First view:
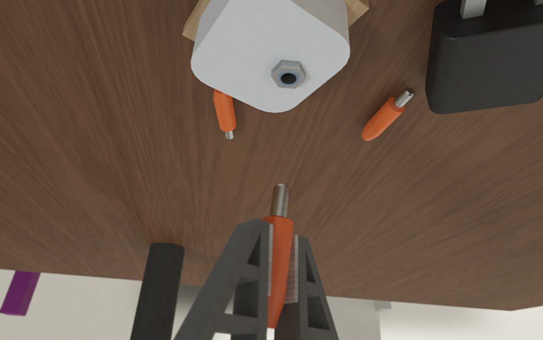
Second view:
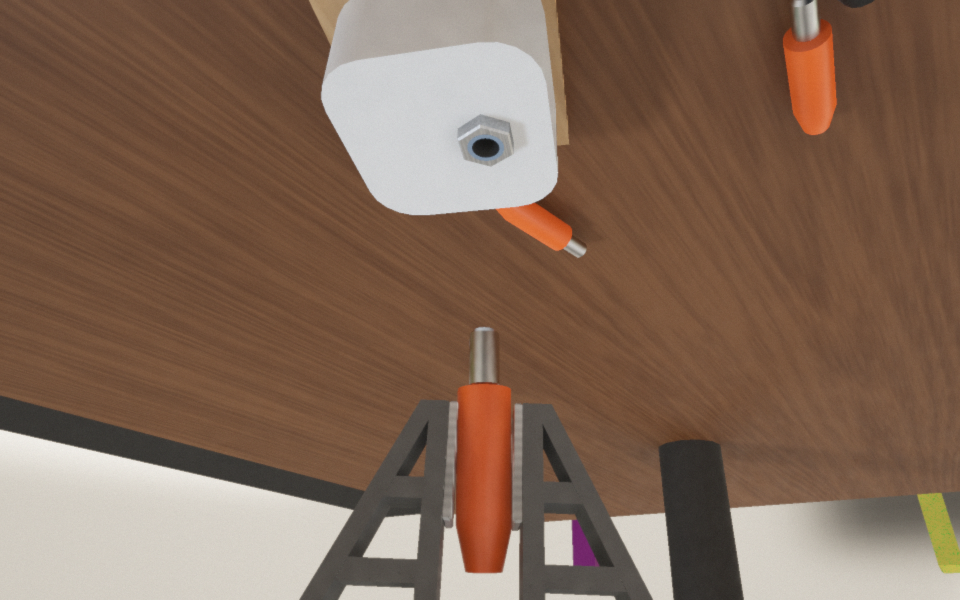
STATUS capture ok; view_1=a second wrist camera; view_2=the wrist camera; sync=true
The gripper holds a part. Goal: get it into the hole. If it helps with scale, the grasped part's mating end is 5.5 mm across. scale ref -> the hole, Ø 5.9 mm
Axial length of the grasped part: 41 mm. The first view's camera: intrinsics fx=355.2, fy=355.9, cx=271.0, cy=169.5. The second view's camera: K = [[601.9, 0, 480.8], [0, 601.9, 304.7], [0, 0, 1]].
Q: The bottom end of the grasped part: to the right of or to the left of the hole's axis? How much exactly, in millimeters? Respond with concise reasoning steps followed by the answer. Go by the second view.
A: Leading end at [484, 330], hole at [485, 148]
Gap along the axis ≈ 42.4 mm
Pushed straight in, it lands at [490, 155]
Its miss has a component of 5.5 px to the right
Scale that way ≈ 4.64 px/mm
Offset = 5.5 / 4.64 = 1.2 mm
So: Right, 1.2 mm
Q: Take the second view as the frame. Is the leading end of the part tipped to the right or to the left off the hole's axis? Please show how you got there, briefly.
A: Leading end at [484, 330]
30 mm back along its center line: [484, 502]
If it were straight, that would be at [477, 499]
The difference has a component of 6.6 px to the right
At about 6.13 px/mm, that's 6.6 / 6.13 = 1.1 mm
Its rear end leans asin(1.1 / 30) = 2° that way, so its leading end points to the left
So: Left
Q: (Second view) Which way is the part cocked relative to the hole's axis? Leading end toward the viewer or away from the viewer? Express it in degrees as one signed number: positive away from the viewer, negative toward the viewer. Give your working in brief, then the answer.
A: If it were straight, the part would be seen about 64° from end-on
It's seen about 73° from end-on
Its rear end leans 73 - 64 = 9° away from the viewer, so its leading end points toward the viewer
So: -9
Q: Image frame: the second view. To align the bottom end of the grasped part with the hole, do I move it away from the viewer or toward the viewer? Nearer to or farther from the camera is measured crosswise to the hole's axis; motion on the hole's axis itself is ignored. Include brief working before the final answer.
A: The second view: leading end at [484, 330], hole at [485, 148]
The first view: leading end at [282, 186], hole at [288, 78]
Let g be the gap along the axis, d the offset away from the second view's camera, and s the offset to the right in the second view
s ≈ 1.2 mm
In the second view it looks 32.3 mm out along the axis: 0.73 g + 0.68 d = 32.3
In the first view it looks -0.8 mm across the axis (right is positive): -0.75 d + 0.67 s = -0.8
Solving: g = 42.3 mm, d = 2.1 mm
So: Toward
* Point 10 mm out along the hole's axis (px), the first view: [287, 100]
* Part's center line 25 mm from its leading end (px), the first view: [271, 268]
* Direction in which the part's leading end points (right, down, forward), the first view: [0.14, -0.92, 0.36]
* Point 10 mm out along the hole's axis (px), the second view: [484, 184]
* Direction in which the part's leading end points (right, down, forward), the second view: [0.00, -0.94, 0.34]
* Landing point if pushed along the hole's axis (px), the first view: [286, 82]
